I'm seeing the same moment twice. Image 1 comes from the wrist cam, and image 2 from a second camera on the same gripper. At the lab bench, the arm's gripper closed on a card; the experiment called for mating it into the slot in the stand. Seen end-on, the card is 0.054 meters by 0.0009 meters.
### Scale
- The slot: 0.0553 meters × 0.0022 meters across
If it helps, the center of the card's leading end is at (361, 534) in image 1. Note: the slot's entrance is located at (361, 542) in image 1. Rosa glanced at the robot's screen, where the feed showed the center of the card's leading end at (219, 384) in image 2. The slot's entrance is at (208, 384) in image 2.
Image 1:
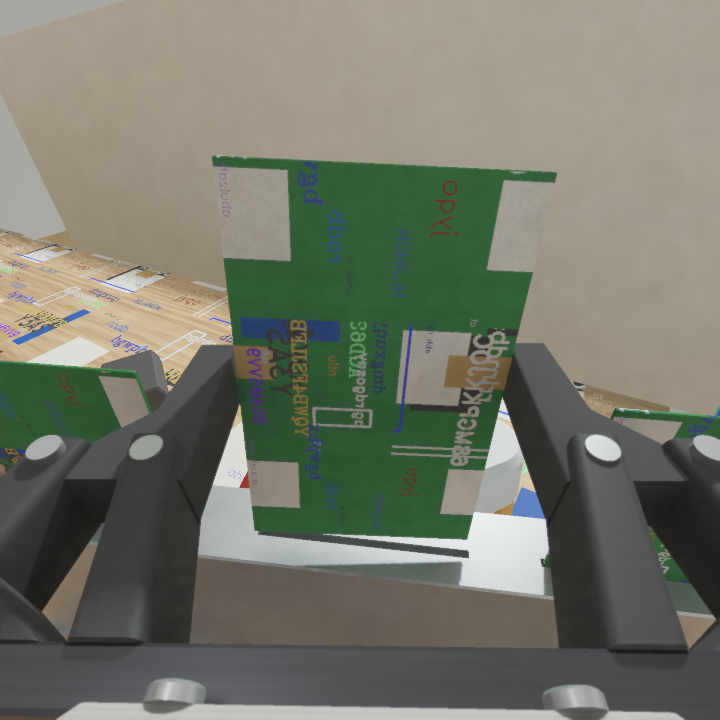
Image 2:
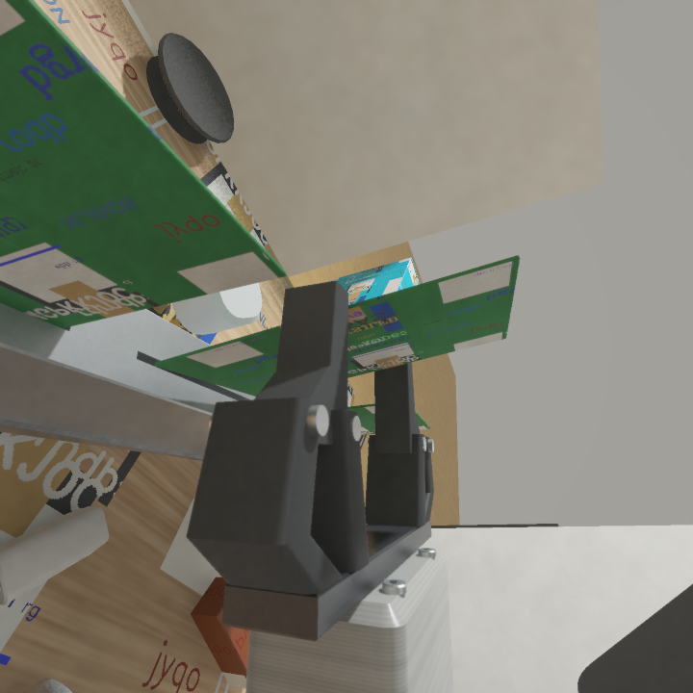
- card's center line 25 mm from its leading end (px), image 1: (365, 459)
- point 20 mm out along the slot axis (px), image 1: (361, 494)
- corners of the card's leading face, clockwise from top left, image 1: (260, 528), (461, 537), (461, 540), (260, 531)
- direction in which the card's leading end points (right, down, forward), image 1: [-0.04, 0.87, 0.48]
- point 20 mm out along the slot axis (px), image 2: (264, 376)
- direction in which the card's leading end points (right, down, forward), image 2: [-0.94, 0.25, 0.24]
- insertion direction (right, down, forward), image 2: [-0.94, 0.16, 0.31]
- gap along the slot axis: 4 mm
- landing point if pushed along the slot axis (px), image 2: (207, 386)
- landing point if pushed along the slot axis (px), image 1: (361, 543)

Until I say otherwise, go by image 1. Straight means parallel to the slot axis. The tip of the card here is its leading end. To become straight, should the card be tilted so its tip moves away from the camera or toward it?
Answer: It should be tilted so its tip moves away from the camera.

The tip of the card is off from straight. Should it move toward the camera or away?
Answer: away

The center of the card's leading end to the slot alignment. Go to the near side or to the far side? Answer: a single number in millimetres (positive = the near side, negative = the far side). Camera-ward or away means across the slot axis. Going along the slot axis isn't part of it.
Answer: 0

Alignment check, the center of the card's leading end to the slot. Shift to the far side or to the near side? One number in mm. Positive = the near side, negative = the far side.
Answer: 0

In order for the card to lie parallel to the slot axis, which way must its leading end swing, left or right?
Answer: right

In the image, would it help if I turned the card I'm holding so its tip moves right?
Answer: Yes

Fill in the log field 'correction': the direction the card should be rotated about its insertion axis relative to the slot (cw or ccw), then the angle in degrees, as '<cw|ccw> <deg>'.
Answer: cw 5.7

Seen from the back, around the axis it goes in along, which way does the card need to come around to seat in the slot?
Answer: Clockwise
